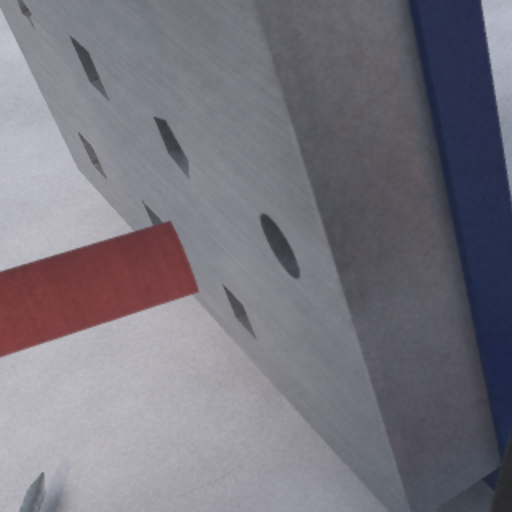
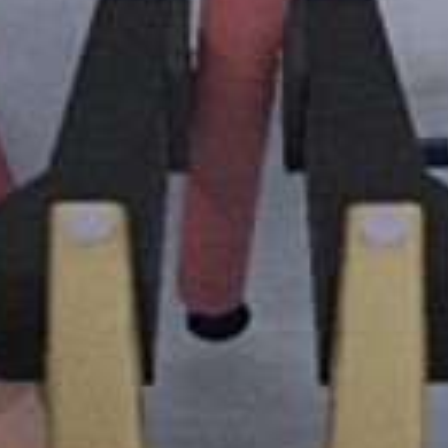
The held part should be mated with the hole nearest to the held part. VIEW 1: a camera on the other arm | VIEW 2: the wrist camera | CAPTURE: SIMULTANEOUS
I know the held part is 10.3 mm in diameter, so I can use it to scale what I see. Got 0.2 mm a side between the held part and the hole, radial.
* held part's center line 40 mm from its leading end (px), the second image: x=234, y=80
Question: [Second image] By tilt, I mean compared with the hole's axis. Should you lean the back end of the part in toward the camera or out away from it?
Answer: away
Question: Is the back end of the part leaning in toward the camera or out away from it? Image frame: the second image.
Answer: toward
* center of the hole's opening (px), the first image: x=279, y=246
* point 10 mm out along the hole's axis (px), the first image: x=215, y=277
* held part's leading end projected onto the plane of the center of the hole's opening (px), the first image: x=269, y=217
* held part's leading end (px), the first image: x=184, y=256
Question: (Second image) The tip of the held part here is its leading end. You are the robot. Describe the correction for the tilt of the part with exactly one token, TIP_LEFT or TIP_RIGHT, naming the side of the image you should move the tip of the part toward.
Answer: TIP_RIGHT
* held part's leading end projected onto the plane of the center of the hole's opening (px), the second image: x=217, y=341
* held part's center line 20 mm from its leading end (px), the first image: x=25, y=306
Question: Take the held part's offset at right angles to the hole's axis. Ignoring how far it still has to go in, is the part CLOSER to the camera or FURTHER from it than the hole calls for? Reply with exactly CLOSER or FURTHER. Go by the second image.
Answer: CLOSER
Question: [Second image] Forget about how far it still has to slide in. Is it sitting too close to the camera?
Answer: Yes
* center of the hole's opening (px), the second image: x=217, y=316
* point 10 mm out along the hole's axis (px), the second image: x=212, y=274
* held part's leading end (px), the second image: x=209, y=287
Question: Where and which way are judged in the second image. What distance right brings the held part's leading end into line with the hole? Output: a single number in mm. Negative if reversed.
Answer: 0.6
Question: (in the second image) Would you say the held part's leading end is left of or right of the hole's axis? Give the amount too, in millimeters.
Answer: left, 0.6 mm
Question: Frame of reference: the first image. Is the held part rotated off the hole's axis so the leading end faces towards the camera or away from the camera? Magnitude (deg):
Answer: towards, 6°
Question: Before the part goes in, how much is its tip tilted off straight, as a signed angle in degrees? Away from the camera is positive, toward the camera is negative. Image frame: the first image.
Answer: -6°
